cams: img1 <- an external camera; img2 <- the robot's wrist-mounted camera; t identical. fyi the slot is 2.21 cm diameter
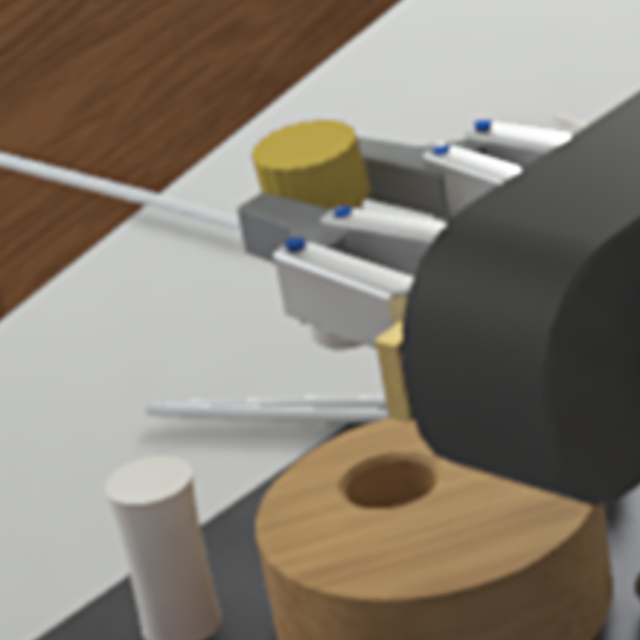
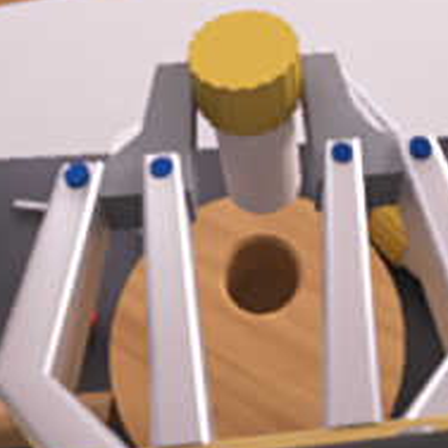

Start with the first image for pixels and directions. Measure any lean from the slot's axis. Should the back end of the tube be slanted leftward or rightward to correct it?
It should be slanted rightward.

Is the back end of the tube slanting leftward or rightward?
It slants leftward.

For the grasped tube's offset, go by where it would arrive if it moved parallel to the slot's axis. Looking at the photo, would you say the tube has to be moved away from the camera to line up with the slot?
No

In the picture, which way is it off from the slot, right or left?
left

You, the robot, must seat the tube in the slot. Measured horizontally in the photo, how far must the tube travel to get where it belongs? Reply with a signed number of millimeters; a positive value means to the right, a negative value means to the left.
+2 mm
